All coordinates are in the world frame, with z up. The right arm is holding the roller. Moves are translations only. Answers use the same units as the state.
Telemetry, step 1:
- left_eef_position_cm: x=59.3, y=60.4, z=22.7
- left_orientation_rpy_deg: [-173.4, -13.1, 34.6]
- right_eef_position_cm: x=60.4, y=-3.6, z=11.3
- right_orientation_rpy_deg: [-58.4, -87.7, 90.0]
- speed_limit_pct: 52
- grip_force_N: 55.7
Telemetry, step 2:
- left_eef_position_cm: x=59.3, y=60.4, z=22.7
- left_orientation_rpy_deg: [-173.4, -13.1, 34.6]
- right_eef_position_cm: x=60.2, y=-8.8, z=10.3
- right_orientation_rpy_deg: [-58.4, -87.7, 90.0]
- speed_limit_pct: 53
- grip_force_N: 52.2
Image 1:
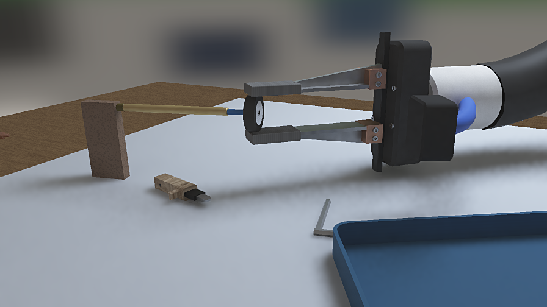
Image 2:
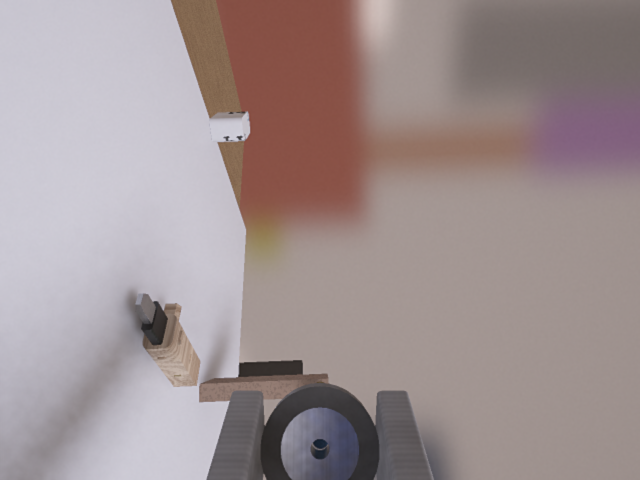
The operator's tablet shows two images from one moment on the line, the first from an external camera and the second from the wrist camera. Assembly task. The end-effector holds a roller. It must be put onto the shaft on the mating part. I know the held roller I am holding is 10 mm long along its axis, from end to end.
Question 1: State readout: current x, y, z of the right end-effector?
x=60.2, y=-8.8, z=10.3
